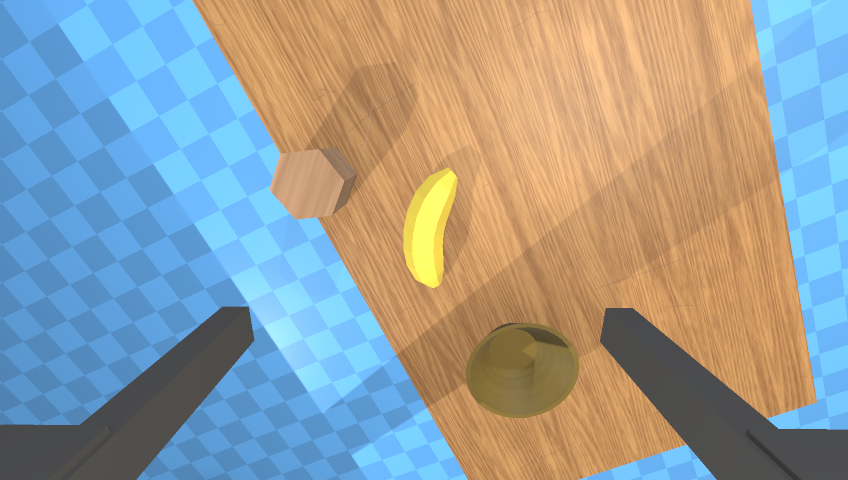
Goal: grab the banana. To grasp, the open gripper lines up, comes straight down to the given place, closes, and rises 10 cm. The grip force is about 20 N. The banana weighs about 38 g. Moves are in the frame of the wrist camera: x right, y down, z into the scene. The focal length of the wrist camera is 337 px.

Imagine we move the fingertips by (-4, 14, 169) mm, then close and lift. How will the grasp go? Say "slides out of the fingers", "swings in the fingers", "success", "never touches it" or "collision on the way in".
slides out of the fingers

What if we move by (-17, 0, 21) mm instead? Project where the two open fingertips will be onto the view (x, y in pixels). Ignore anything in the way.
(237, 306) and (521, 307)

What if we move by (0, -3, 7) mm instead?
(265, 306) and (588, 307)

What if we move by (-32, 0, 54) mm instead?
(244, 292) and (466, 292)

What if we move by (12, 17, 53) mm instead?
(340, 329) and (564, 329)

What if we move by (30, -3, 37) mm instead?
(374, 291) and (625, 292)

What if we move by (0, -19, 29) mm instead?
(292, 252) and (558, 253)

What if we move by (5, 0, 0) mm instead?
(272, 321) and (617, 322)

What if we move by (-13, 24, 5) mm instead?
(220, 393) and (549, 395)
